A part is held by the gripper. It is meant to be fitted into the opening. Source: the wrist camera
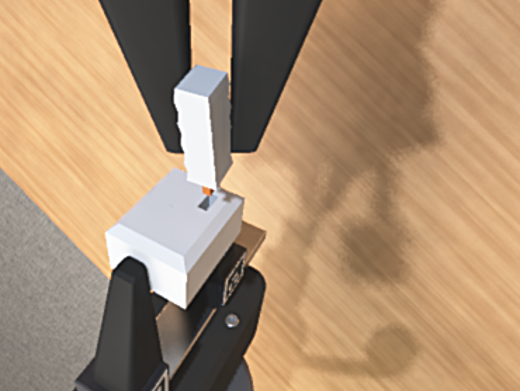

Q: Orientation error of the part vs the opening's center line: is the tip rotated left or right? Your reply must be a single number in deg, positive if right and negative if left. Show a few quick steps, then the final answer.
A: Tip at (212, 187)
20 mm back along its center line: (205, 121)
If it were straight, that would be at (217, 113)
The difference has a component of 11.0 px left
At about 5.09 px/mm, that's 11.0 / 5.09 = 2.2 mm
Its tail end leans asin(2.2 / 20) = 6° that way, so its tip points right
Answer: 6
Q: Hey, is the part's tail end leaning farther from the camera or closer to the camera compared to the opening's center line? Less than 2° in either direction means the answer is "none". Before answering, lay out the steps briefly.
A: If it were straight, the part would be seen about 47° from end-on
It's seen about 40° from end-on
Its tail end leans 47 - 40 = 7° closer to the camera, so its tip points farther from the camera
Answer: closer
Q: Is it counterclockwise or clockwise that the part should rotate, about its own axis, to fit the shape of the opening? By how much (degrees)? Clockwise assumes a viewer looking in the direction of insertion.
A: clockwise, 4°
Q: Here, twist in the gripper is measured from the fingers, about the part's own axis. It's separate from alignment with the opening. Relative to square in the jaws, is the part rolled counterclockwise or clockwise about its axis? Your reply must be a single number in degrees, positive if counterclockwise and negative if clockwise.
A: -27
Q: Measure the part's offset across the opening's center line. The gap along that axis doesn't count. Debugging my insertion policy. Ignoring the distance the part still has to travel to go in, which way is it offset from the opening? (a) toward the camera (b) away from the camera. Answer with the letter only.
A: a
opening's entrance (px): (208, 201)
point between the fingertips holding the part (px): (211, 146)
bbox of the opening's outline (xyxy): [197, 192, 219, 210]
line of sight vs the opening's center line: 45°
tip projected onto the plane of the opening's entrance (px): (209, 219)
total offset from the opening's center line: 6.4 mm
